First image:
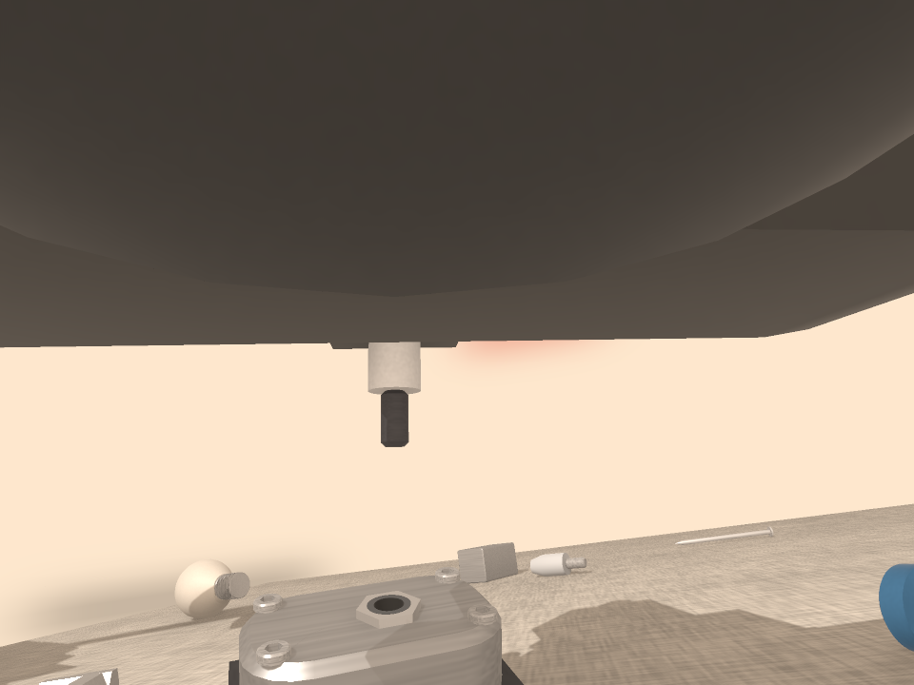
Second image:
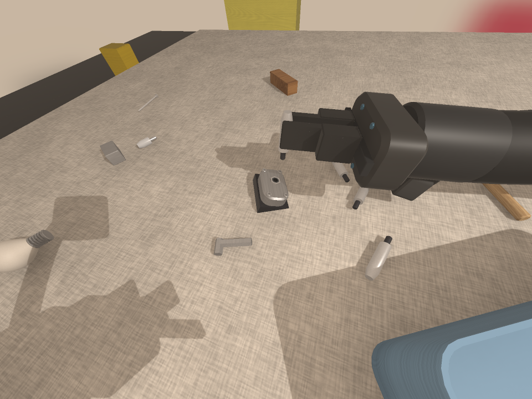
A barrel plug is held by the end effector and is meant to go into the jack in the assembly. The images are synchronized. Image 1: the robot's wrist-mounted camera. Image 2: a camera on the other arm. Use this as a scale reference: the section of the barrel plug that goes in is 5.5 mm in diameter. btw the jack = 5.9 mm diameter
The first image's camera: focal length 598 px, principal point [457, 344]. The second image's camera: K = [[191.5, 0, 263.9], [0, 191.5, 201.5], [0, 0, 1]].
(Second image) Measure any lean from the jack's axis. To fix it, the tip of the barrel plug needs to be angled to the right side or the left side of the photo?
It needs to be angled to the left side.

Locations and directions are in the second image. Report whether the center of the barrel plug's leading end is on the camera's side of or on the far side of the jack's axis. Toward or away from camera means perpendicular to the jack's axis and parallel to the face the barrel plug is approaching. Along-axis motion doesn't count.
far side

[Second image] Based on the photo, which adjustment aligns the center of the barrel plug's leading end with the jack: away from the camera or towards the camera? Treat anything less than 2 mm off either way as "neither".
neither

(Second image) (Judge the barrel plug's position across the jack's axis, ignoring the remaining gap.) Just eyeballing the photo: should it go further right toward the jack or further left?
It should go further right.

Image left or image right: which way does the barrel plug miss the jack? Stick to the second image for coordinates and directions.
Image left
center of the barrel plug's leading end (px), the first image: [394, 446]
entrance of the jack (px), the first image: [388, 604]
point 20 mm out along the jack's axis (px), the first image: [387, 501]
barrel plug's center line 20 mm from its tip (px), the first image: [394, 347]
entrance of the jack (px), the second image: [275, 180]
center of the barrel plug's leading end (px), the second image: [282, 158]
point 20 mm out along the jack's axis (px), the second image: [280, 167]
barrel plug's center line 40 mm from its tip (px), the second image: [286, 122]
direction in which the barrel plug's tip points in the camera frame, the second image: [-0.02, 0.65, 0.76]
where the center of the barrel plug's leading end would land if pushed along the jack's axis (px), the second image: [274, 178]
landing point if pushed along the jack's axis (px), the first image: [396, 600]
